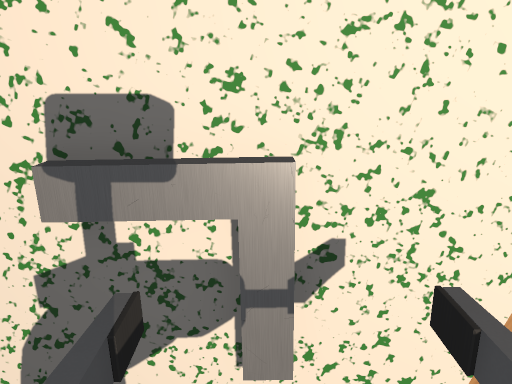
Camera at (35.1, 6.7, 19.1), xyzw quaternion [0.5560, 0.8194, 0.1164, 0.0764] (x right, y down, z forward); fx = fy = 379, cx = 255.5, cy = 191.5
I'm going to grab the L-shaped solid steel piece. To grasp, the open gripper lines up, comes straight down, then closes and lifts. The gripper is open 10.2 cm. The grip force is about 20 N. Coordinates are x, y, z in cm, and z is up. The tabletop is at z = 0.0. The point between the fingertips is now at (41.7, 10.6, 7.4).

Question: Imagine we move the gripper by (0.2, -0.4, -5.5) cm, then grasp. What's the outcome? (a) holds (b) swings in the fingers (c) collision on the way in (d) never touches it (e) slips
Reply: d
